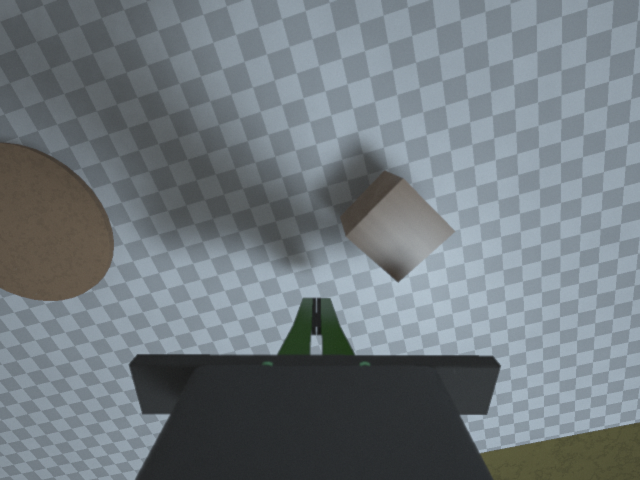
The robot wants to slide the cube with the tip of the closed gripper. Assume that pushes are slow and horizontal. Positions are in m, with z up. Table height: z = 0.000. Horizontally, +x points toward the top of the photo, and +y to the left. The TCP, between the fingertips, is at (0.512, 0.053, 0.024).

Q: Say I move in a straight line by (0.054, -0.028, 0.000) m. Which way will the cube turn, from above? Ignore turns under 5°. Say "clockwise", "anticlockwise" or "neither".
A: clockwise
